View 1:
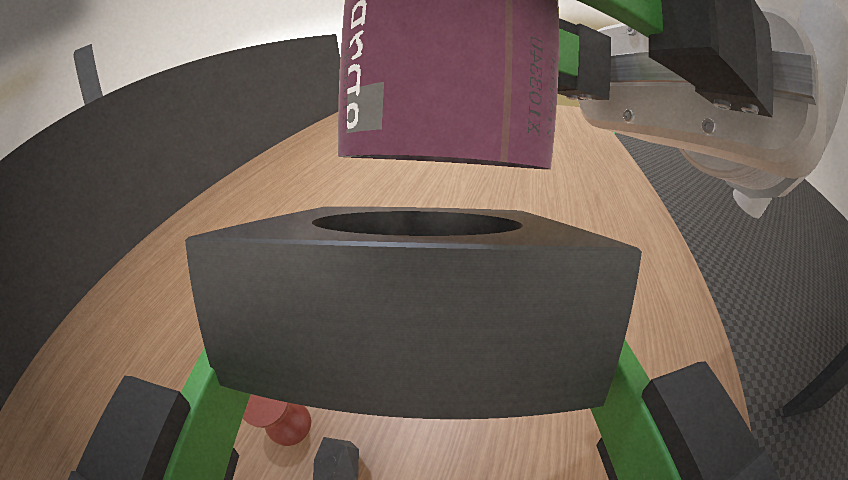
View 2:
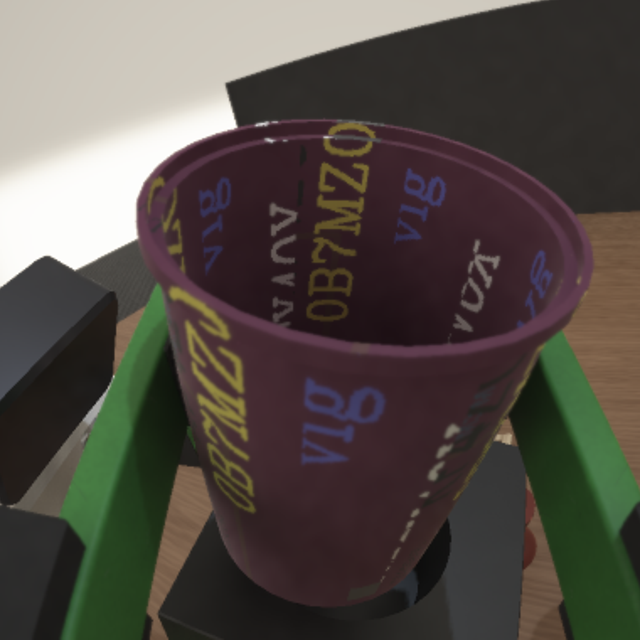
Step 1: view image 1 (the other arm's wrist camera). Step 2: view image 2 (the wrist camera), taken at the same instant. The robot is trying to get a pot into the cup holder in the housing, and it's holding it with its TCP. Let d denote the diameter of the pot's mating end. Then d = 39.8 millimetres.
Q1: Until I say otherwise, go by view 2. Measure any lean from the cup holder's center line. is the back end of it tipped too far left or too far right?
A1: left
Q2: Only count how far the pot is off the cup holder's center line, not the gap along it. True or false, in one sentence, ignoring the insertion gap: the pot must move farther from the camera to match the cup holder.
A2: True, it must move farther from the camera.
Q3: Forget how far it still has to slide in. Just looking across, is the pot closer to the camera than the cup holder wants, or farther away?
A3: closer
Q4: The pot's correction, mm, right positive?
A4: 5.8 mm
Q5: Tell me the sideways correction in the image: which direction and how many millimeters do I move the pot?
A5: Right, 5.8 mm
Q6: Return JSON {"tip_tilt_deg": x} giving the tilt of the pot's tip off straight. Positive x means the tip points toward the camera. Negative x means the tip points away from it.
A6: {"tip_tilt_deg": -2}
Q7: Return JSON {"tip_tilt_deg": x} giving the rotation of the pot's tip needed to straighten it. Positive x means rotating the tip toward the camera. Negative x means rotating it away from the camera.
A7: {"tip_tilt_deg": 2}
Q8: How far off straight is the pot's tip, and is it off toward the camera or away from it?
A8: 2°, away from the camera
